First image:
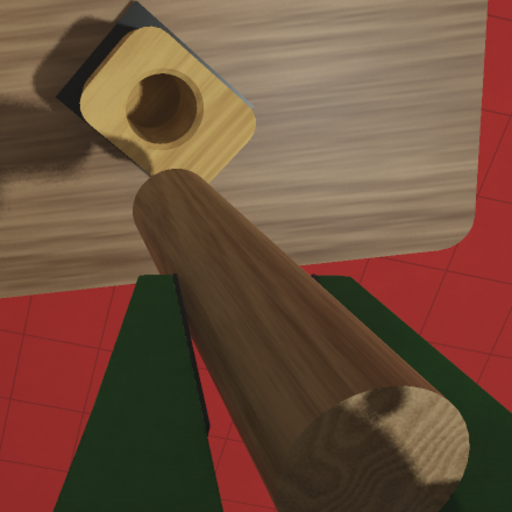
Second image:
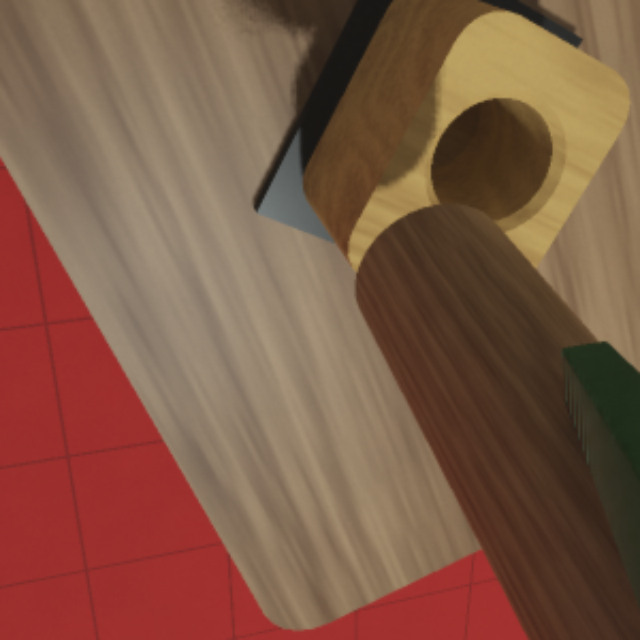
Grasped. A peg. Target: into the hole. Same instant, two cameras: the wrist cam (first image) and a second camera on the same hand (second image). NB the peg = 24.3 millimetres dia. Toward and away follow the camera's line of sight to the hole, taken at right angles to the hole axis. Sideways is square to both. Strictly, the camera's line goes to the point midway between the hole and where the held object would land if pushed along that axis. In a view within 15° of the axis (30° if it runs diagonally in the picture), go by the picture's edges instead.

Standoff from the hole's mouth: 28.6 mm
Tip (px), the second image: (432, 274)
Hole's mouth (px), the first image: (162, 110)
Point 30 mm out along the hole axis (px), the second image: (584, 229)
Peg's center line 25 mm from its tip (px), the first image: (203, 248)
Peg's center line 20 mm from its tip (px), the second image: (488, 358)
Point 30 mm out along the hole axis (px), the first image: (178, 125)
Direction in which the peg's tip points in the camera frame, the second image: [-0.26, -0.51, 0.82]
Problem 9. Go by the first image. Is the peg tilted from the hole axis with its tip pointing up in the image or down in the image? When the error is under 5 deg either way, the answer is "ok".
ok
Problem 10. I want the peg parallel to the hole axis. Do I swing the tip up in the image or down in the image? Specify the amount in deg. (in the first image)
1.4 deg down
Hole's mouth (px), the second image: (497, 165)
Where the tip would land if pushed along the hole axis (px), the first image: (159, 179)
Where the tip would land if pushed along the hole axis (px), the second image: (372, 204)
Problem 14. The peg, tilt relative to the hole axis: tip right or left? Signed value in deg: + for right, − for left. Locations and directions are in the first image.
-6.8
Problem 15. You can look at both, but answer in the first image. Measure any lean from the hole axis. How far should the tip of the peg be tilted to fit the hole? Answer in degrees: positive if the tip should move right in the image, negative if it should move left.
+6.8°
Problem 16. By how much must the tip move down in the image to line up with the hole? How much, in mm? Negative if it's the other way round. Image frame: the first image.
-24.7
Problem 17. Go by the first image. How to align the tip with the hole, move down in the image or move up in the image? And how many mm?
24.7 mm up
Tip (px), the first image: (173, 208)
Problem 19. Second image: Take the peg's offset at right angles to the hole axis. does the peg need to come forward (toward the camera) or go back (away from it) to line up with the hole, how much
back, 13.9 mm
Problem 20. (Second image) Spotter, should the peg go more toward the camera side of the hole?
No
